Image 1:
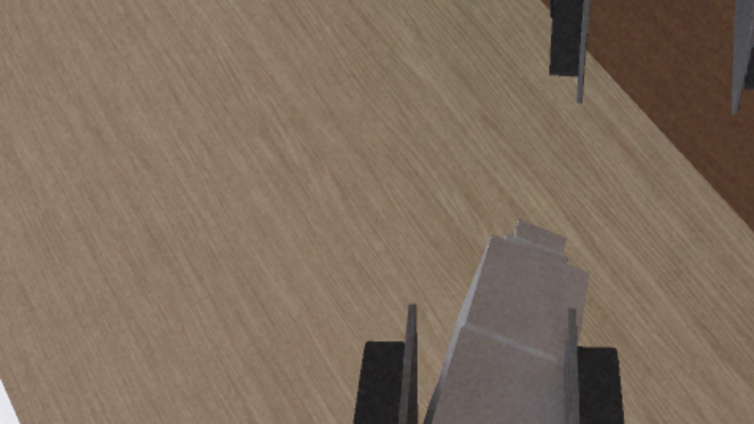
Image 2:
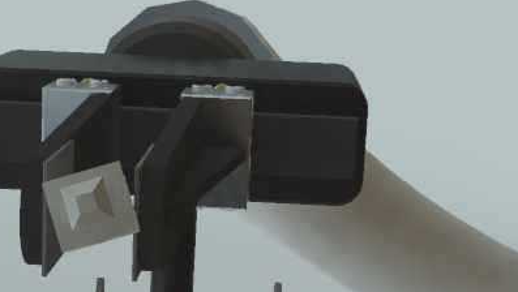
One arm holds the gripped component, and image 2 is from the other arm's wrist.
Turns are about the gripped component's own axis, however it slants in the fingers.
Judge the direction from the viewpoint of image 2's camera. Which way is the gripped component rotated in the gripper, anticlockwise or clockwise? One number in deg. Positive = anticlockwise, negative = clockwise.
+19

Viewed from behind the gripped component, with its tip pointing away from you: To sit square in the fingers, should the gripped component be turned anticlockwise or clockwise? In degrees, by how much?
19° anticlockwise
